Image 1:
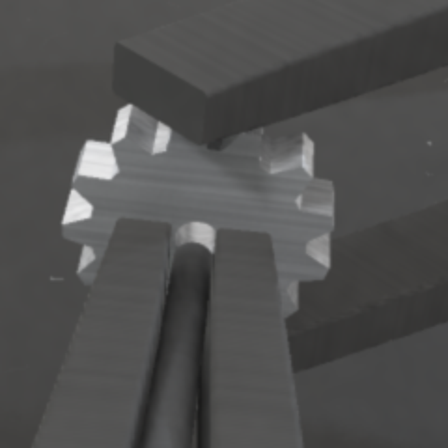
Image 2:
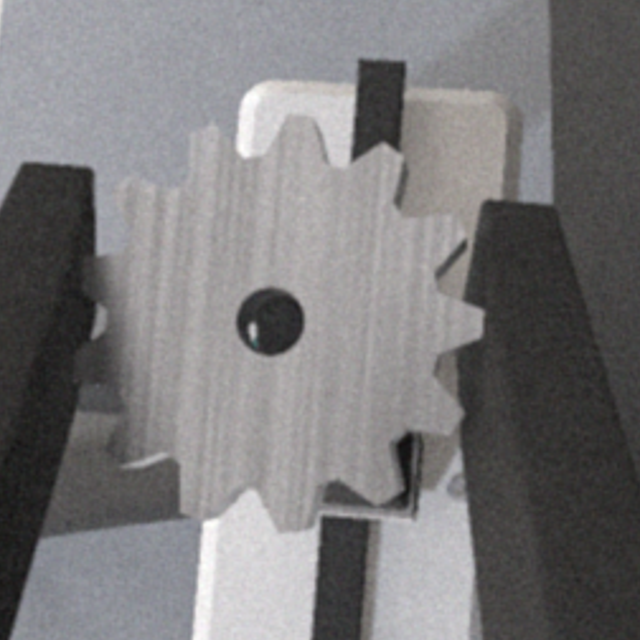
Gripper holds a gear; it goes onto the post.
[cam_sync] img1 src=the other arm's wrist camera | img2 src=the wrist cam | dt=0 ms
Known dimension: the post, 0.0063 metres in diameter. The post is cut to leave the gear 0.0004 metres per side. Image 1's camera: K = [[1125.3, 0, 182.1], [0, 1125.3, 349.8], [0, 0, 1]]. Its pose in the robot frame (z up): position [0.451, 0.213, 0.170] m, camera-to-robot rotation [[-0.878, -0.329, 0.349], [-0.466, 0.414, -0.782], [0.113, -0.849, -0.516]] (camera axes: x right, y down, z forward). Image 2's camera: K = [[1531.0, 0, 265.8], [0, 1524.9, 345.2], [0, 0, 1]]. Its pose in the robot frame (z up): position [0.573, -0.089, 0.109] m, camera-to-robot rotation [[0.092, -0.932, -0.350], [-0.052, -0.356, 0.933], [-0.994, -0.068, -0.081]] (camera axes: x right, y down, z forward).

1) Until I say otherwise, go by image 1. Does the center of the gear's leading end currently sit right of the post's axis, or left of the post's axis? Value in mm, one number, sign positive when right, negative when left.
0
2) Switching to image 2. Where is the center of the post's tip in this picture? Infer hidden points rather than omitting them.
(282, 330)
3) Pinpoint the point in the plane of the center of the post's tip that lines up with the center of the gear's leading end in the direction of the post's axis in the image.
(282, 332)
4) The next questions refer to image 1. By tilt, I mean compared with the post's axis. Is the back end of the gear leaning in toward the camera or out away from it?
toward
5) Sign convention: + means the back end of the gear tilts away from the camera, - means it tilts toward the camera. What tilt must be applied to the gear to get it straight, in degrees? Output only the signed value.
+9
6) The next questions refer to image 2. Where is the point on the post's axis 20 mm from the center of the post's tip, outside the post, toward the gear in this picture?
(284, 318)
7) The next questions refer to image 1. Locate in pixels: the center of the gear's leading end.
(197, 240)
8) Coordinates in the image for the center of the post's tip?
(193, 259)
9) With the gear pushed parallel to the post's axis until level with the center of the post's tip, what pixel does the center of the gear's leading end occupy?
(194, 259)
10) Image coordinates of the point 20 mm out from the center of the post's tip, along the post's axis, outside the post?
(202, 198)
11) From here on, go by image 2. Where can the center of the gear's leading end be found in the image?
(283, 328)
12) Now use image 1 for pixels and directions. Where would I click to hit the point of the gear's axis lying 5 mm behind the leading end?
(199, 220)
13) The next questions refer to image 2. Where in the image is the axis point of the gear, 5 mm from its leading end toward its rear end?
(276, 325)
